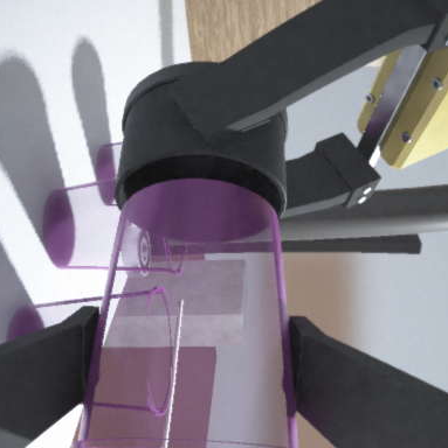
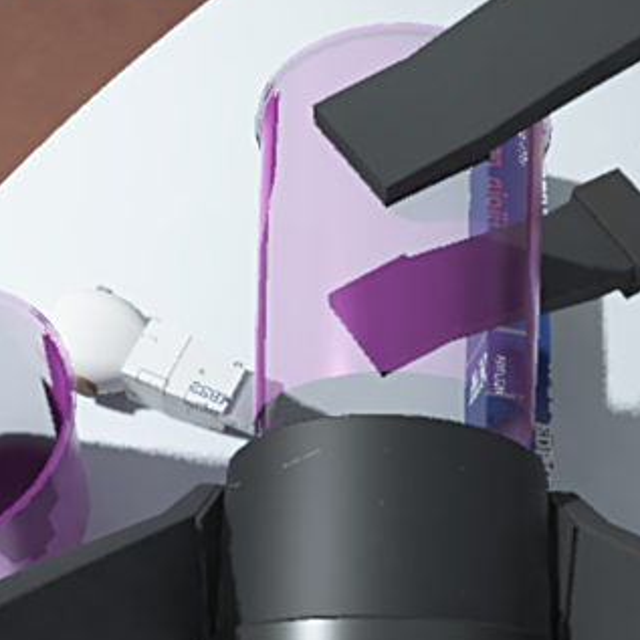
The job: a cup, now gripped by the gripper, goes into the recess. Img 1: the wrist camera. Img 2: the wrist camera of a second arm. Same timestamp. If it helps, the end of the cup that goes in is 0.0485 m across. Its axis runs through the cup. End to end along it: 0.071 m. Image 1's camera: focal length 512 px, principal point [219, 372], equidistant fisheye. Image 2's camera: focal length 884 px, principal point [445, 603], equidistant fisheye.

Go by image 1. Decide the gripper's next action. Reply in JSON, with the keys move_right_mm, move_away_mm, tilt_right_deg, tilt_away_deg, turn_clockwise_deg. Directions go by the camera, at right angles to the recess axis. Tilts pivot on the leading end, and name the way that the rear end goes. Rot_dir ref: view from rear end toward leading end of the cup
{"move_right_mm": 0.0, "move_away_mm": 0.9, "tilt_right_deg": 0, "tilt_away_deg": 0, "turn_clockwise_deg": 0}
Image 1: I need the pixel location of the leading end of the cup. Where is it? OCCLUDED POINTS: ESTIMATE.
[198, 224]
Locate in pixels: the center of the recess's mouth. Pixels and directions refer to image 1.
[200, 203]
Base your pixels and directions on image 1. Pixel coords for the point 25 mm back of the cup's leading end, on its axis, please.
[194, 298]
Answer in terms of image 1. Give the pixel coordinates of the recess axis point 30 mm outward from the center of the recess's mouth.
[195, 290]
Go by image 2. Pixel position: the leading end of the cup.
[393, 434]
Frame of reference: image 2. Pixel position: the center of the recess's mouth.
[386, 478]
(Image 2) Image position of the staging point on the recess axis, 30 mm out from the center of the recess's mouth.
[391, 325]
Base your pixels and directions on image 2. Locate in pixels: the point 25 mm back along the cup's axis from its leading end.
[396, 311]
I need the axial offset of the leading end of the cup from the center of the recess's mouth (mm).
8
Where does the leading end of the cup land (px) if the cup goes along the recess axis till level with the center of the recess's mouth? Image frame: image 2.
[392, 478]
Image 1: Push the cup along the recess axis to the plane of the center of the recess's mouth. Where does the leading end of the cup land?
[200, 202]
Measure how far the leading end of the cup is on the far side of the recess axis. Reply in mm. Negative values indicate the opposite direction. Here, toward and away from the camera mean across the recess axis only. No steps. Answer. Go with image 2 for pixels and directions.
0
